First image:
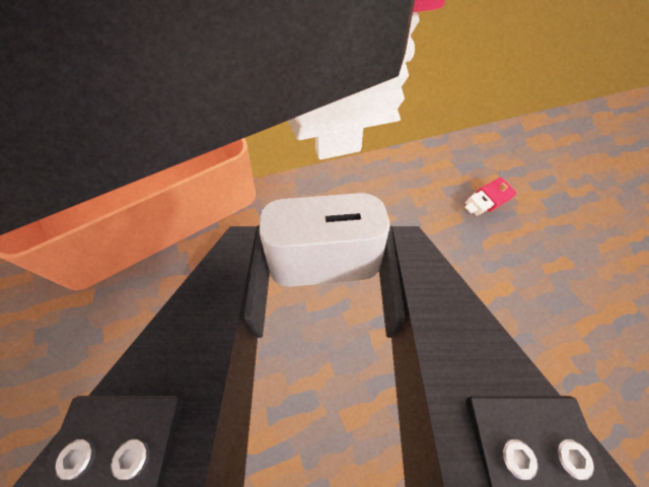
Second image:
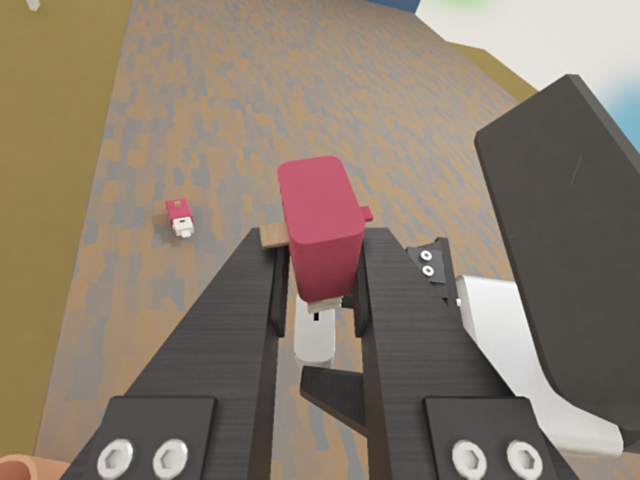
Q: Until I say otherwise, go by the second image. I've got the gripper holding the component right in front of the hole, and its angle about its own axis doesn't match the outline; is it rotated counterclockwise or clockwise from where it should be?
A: It's rotated 13° counterclockwise from where it should be.

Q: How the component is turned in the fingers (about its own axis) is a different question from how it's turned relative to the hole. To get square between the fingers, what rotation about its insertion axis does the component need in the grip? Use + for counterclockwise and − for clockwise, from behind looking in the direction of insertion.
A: -13°

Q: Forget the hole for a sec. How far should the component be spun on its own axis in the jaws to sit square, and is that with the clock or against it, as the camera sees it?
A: 13 degrees with the clock

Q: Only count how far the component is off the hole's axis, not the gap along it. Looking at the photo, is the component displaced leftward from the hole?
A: No

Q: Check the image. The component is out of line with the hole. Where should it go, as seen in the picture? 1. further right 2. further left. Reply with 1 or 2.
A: 2

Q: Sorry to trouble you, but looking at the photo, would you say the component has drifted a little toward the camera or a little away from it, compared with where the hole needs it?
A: toward

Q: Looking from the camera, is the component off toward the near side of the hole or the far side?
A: Near side
